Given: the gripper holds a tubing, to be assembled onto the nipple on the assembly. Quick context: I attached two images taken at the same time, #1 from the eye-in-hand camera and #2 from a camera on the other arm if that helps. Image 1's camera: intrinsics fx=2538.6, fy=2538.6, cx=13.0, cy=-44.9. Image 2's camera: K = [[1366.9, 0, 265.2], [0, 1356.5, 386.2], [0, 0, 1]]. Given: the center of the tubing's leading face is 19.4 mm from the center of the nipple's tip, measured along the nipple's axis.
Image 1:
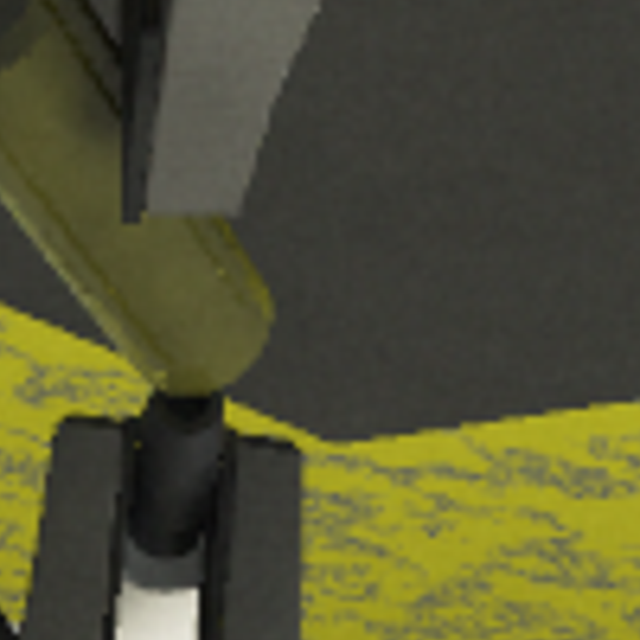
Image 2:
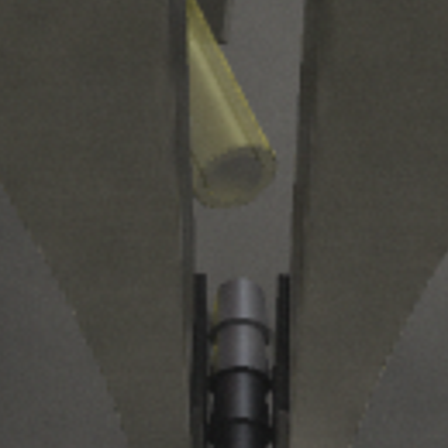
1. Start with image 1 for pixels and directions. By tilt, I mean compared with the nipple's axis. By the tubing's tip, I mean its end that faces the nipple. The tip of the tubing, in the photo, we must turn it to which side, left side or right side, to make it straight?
left

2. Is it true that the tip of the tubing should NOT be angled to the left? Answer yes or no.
no

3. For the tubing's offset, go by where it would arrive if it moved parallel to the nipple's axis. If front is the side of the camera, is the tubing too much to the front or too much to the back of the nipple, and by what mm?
Too much to the front, 1.5 mm.

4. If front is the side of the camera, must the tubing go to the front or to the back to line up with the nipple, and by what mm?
To the back, 1.5 mm.

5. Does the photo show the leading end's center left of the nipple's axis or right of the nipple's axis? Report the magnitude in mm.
0.5 mm left
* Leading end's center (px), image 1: [196, 321]
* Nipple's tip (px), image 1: [187, 400]
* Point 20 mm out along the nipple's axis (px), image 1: [205, 302]
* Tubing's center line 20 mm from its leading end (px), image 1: [119, 212]
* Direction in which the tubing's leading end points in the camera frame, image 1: [0.32, 0.50, 0.80]
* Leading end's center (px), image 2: [235, 178]
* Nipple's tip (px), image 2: [240, 294]
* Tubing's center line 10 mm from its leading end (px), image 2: [211, 128]
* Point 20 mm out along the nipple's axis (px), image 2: [239, 182]
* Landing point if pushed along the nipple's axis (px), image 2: [235, 286]
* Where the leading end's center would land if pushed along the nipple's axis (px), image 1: [179, 415]
